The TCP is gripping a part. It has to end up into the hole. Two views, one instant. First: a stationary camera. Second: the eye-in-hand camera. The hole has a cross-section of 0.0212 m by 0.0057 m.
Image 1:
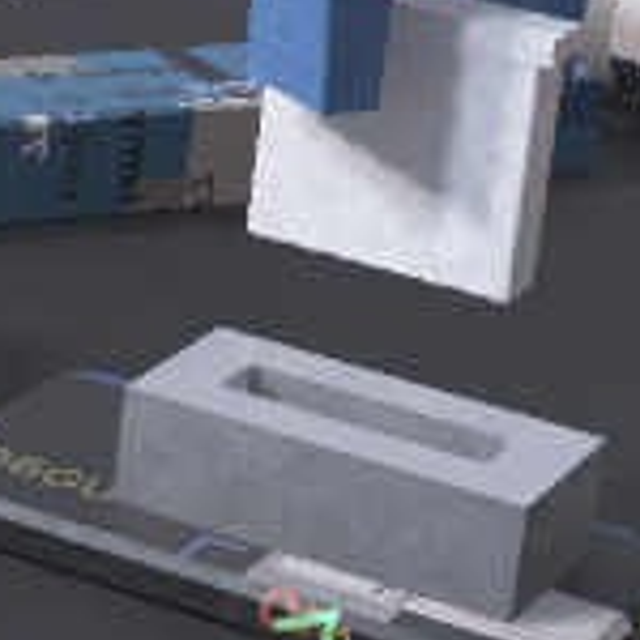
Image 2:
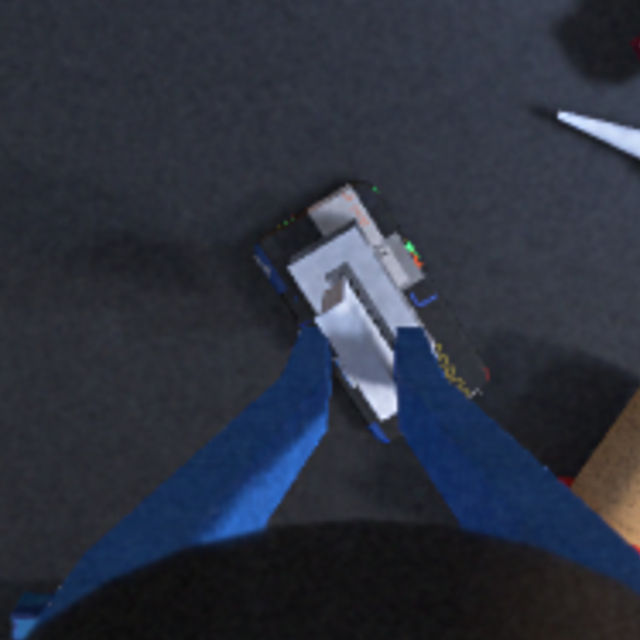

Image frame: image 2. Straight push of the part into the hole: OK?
Yes. It's lined up and straight, so guide it straight in.

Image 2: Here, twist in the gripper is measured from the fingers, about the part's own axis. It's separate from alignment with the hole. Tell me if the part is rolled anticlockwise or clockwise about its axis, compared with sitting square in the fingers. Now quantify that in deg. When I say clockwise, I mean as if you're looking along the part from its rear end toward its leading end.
Anticlockwise, 32 degrees
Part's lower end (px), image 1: (388, 260)
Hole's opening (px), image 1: (366, 412)
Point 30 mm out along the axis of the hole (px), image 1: (419, 17)
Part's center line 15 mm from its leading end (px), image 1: (414, 60)
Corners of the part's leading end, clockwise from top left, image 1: (244, 233), (274, 216), (533, 287), (507, 305)
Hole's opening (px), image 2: (362, 311)
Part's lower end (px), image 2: (362, 329)
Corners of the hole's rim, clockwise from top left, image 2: (322, 275), (346, 261), (402, 347), (378, 361)
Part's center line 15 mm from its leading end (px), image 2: (362, 354)
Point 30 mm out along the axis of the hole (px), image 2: (363, 359)
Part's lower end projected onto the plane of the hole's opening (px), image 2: (362, 312)
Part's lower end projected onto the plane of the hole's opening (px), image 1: (367, 412)
